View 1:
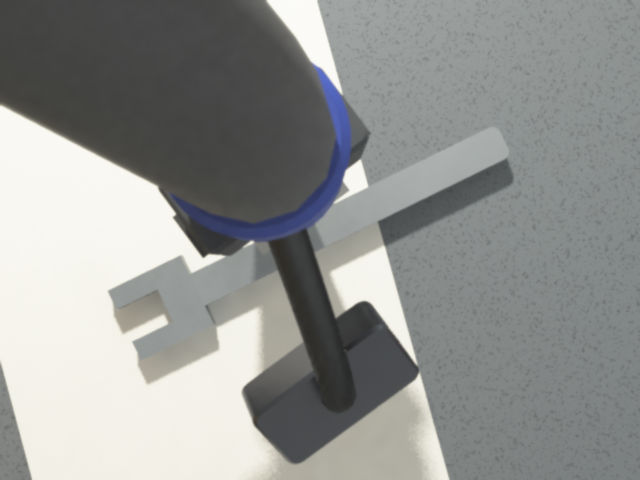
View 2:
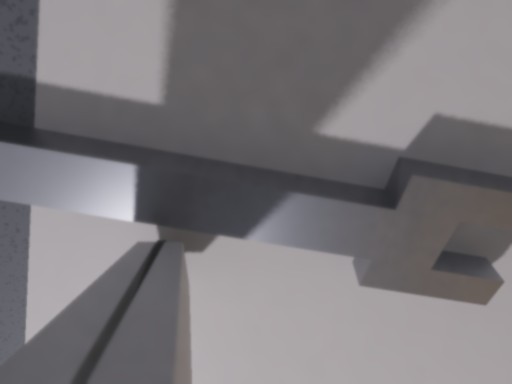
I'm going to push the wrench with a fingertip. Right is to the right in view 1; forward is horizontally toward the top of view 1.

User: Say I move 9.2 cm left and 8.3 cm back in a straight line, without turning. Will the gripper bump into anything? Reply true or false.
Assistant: true
